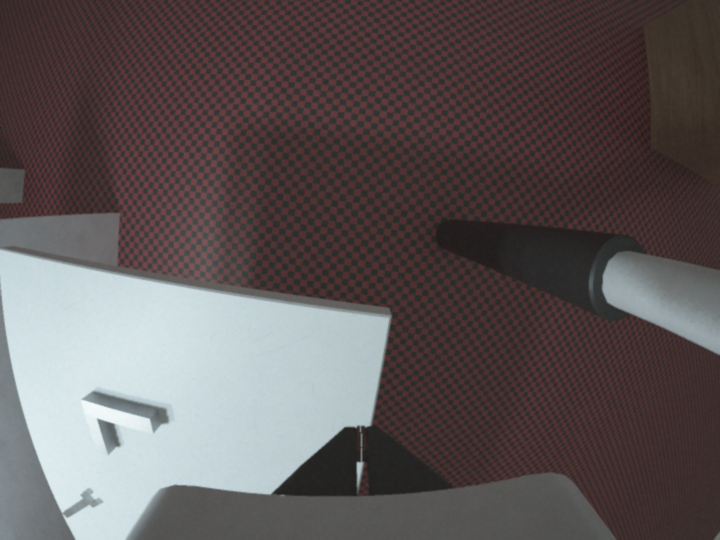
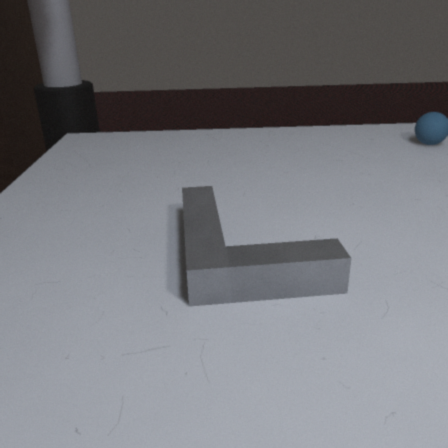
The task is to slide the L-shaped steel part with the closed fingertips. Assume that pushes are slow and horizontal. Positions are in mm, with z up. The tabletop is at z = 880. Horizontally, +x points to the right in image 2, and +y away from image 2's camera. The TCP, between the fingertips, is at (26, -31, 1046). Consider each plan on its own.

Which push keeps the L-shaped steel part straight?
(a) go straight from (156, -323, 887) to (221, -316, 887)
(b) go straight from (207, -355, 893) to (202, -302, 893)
(b)

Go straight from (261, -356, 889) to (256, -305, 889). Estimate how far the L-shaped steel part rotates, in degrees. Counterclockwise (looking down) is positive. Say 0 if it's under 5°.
24

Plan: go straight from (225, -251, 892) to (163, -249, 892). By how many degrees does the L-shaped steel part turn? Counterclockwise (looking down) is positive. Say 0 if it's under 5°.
26

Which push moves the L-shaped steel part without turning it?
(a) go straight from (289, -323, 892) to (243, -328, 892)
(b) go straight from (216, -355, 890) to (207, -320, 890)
(b)

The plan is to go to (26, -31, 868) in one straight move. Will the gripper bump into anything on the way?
Yes.
